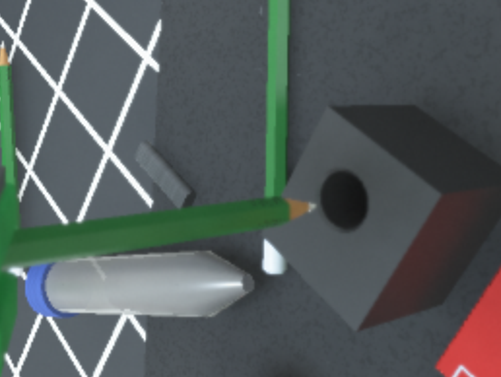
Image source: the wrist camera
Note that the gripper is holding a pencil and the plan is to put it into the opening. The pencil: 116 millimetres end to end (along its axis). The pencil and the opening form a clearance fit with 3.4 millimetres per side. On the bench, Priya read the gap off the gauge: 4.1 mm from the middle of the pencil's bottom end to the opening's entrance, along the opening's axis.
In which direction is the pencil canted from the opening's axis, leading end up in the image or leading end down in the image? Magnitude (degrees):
0 degrees
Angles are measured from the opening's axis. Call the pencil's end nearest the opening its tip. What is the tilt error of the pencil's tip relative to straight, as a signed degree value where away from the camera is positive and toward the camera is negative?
-2°
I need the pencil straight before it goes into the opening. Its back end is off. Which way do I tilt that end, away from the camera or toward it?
Toward the camera.
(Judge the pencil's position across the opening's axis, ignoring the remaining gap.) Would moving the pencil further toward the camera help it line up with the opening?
Yes
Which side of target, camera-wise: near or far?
Far.
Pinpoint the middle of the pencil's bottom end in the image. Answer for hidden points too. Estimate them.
(314, 205)
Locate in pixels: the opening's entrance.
(341, 200)
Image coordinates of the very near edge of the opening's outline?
(365, 196)
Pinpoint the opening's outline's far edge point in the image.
(318, 203)
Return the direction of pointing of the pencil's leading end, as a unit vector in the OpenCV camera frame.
[0.80, 0.00, 0.60]
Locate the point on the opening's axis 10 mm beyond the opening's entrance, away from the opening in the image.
(314, 203)
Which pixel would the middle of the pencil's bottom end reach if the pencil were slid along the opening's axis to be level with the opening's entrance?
(325, 204)
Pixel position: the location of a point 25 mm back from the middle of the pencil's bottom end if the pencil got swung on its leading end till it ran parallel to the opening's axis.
(242, 215)
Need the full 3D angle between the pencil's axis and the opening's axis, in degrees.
2
